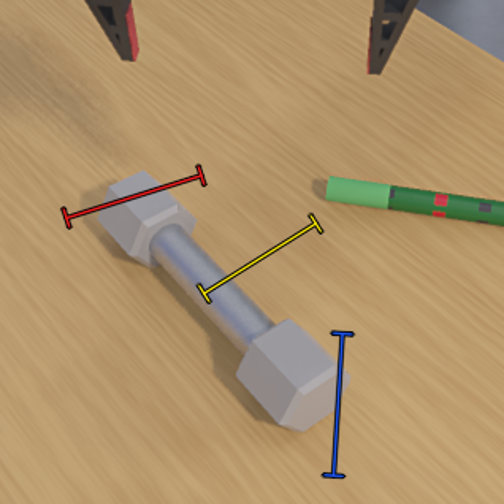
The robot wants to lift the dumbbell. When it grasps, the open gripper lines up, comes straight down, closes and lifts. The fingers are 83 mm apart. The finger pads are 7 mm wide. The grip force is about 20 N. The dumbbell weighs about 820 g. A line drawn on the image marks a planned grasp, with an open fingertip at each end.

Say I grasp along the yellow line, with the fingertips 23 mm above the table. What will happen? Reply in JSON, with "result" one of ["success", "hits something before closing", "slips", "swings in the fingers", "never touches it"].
{"result": "hits something before closing"}
